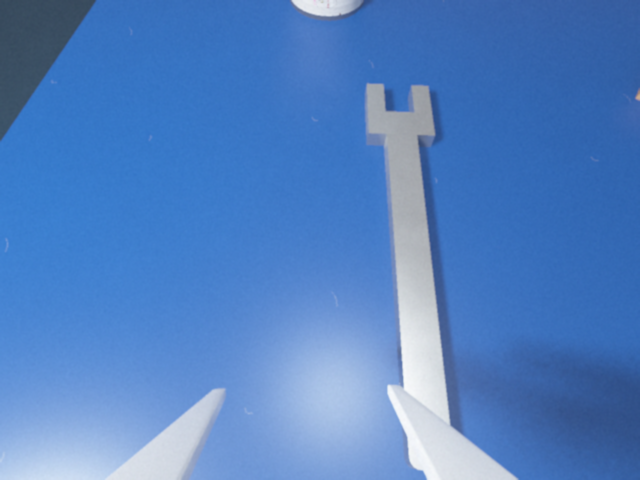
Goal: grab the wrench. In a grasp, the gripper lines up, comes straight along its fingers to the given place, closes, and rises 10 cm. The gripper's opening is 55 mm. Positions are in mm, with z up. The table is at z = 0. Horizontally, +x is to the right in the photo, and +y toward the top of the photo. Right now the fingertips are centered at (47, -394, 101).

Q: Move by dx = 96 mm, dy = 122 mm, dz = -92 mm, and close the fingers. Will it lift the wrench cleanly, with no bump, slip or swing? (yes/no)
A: no

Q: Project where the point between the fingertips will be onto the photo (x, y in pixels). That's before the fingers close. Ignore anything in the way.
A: (450, 220)
